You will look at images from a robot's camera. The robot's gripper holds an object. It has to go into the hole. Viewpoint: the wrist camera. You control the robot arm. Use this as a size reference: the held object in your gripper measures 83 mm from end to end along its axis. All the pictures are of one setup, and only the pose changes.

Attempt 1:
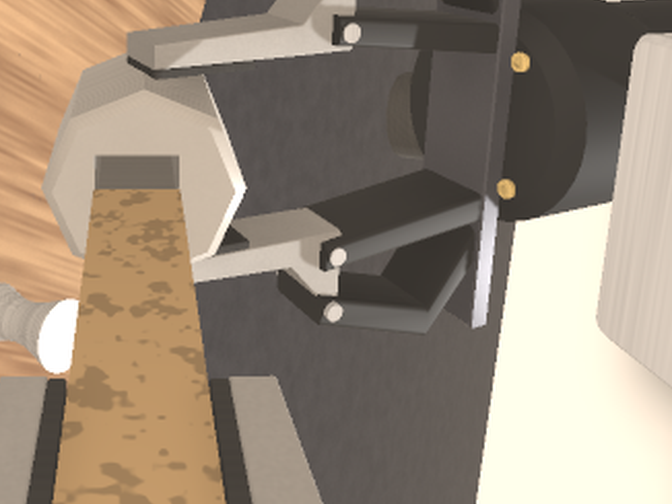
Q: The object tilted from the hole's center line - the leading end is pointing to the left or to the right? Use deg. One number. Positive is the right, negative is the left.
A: 0
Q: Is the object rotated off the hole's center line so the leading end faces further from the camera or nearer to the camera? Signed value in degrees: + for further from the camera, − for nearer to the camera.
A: 0
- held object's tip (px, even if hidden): x=136, y=216

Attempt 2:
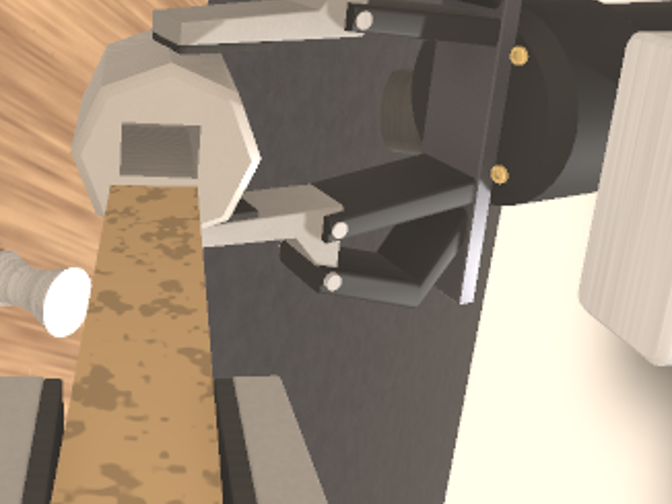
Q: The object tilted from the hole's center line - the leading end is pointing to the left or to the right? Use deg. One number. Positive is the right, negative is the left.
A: 2
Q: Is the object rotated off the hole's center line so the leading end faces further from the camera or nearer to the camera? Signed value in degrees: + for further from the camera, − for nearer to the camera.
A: 0
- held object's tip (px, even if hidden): x=153, y=212

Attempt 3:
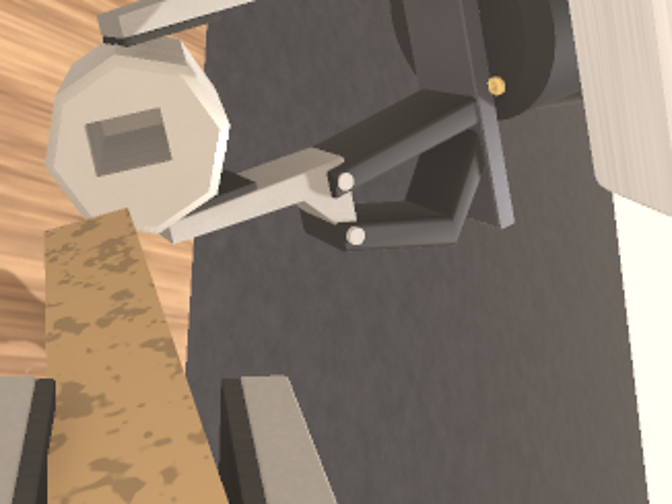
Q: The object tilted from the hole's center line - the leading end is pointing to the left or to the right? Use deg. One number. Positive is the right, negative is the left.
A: -7
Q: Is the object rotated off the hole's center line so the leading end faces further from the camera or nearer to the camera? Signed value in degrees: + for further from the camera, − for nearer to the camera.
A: 3
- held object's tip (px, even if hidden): x=93, y=245

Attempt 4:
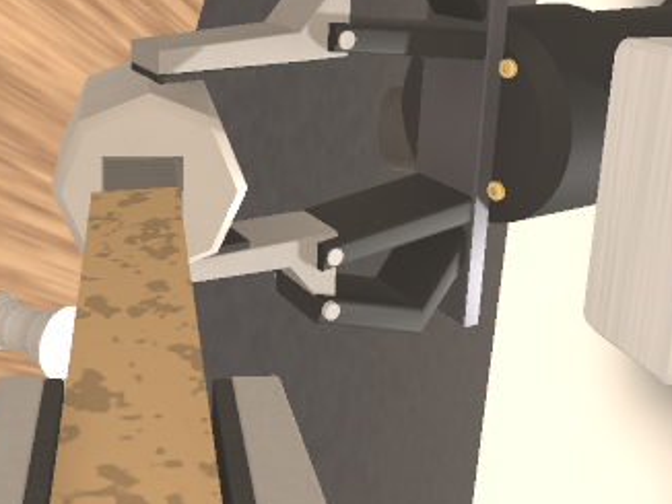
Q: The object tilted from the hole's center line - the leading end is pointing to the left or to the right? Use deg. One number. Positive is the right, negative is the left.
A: 1
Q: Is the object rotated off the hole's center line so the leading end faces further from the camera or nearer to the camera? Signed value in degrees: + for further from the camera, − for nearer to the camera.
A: -1
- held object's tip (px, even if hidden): x=136, y=216

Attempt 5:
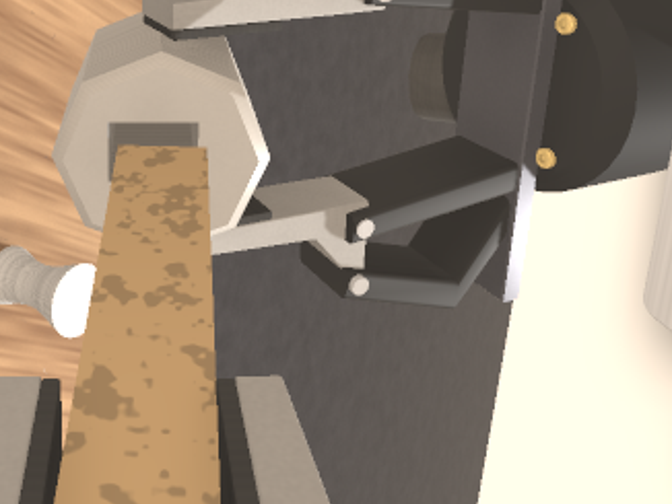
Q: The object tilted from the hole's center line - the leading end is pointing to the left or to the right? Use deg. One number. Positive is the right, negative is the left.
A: 3
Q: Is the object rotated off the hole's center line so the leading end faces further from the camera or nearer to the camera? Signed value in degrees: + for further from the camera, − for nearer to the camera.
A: -6
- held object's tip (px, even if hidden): x=162, y=171

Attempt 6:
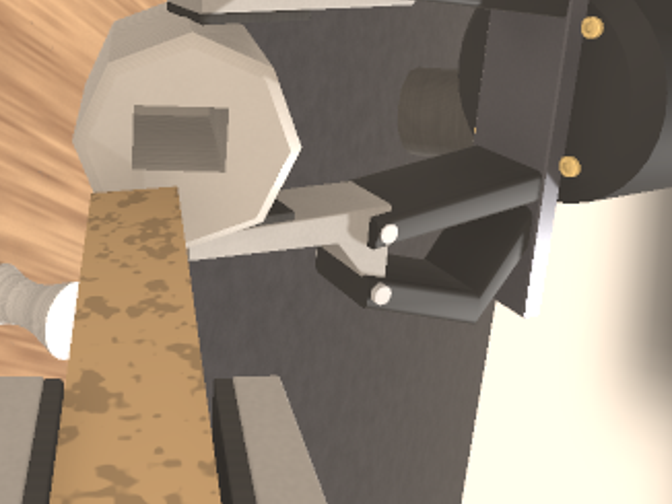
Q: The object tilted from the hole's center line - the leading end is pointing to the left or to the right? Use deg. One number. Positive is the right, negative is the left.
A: 0
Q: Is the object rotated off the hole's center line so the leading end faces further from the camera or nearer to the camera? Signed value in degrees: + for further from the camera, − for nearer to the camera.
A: 0
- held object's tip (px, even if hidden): x=136, y=216

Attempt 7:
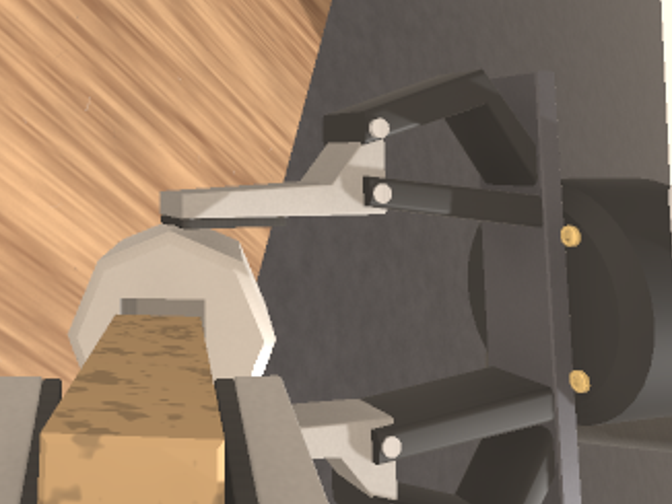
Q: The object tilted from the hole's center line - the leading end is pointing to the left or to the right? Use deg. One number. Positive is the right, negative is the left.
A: -3
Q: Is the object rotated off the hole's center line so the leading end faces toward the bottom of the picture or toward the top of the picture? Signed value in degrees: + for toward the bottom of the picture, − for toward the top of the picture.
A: 4
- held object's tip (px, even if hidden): x=157, y=345

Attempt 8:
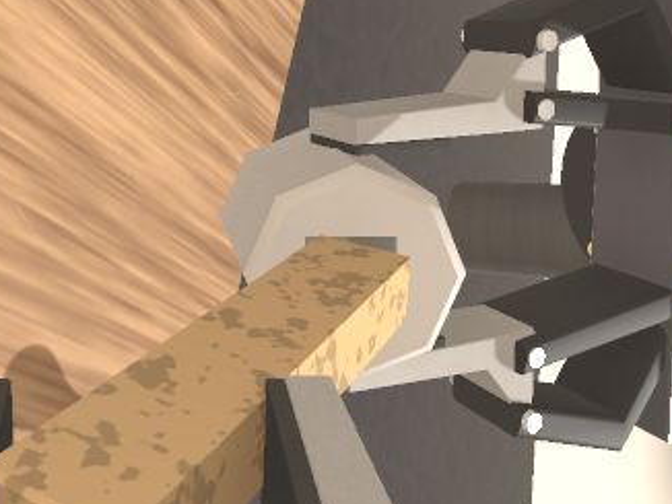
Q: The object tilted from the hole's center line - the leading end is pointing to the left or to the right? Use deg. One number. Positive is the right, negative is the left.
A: 35
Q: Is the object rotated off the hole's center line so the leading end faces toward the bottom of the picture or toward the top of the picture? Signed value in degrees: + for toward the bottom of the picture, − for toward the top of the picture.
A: -1
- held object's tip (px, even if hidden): x=362, y=275
